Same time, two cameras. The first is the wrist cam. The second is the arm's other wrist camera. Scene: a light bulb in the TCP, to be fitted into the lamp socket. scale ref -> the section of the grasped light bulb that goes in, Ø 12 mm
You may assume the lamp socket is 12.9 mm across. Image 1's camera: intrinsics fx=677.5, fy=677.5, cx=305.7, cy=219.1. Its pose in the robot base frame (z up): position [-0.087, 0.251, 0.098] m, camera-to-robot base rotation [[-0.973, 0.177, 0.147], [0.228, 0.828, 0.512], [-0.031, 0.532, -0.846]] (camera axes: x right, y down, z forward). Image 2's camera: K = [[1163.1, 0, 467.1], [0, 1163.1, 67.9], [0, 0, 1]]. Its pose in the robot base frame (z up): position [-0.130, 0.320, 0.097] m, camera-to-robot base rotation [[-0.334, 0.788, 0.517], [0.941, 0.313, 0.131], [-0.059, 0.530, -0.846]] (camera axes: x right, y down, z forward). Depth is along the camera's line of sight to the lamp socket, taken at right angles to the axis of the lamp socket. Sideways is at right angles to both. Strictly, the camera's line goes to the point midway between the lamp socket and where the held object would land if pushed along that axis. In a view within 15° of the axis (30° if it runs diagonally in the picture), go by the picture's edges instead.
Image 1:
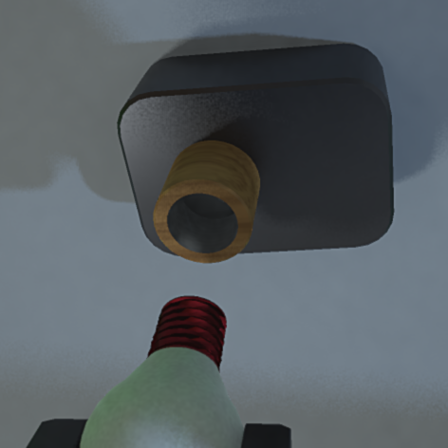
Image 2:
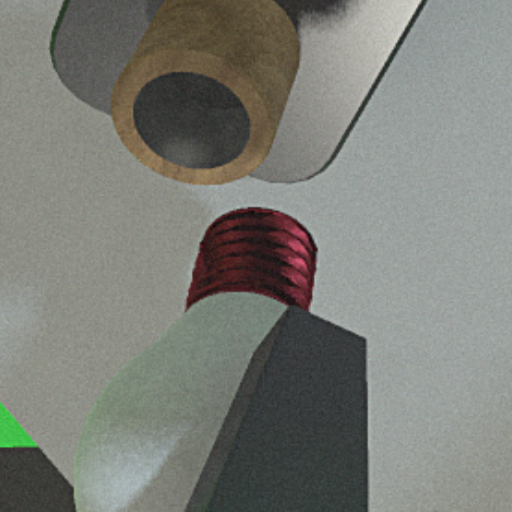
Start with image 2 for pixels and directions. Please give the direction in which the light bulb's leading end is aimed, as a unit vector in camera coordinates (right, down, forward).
[-0.02, -0.57, 0.82]
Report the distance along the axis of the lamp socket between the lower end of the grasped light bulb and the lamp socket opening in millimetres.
12 mm
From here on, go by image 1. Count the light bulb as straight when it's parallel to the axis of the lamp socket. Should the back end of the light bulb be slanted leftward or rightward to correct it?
It should be slanted leftward.
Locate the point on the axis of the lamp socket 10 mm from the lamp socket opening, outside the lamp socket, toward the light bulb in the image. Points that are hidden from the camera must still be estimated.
x=192, y=256
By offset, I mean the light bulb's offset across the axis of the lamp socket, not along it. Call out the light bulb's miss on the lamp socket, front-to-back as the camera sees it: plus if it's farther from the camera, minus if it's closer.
+11 mm
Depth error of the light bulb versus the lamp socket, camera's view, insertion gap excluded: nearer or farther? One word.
farther
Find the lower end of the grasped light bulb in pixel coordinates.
x=193, y=318
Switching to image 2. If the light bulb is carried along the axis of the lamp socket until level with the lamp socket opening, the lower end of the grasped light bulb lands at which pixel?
x=283, y=173
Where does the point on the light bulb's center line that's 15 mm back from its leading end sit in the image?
x=238, y=362
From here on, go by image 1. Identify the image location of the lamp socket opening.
x=202, y=224
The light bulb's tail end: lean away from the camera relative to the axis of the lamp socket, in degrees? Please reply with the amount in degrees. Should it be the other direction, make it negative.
5
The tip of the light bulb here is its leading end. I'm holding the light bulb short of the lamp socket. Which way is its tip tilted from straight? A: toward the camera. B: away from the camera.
A
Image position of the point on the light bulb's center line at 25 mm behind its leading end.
x=165, y=443
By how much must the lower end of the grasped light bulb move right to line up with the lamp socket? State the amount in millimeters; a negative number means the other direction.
-3
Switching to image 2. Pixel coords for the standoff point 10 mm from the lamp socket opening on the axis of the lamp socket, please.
x=166, y=178
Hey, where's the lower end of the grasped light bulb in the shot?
x=259, y=247
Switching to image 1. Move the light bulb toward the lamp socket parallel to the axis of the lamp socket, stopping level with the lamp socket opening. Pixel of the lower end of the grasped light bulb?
x=205, y=275
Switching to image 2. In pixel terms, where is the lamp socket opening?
x=191, y=121
